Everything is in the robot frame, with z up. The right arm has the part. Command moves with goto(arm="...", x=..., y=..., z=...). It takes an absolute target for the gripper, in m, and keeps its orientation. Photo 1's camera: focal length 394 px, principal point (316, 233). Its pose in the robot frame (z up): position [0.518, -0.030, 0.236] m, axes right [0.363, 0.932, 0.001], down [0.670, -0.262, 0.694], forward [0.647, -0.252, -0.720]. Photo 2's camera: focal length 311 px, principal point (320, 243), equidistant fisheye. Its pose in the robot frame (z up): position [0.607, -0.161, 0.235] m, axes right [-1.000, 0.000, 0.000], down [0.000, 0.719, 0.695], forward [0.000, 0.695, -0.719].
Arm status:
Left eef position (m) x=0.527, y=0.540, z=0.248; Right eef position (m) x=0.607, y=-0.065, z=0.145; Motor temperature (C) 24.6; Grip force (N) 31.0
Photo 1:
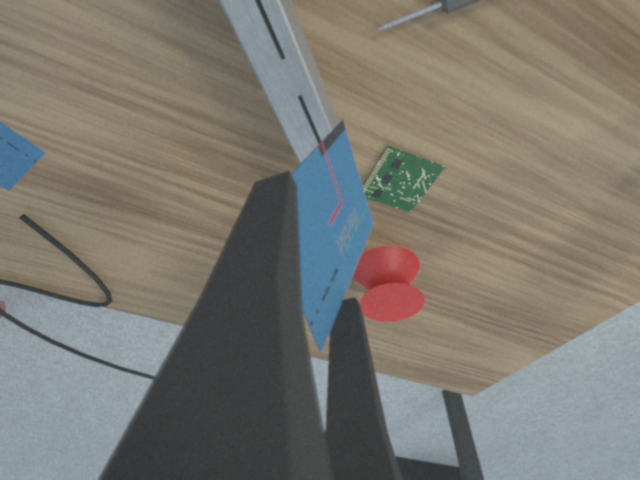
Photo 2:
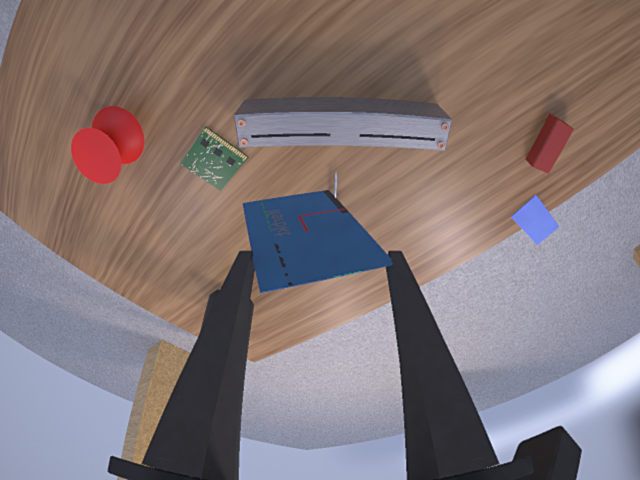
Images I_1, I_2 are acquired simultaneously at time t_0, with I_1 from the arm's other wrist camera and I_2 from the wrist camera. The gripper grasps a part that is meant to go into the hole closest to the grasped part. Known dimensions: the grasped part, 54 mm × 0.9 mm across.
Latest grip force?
31.0 N

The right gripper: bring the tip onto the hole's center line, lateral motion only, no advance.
goto(arm="right", x=0.607, y=-0.085, z=0.145)
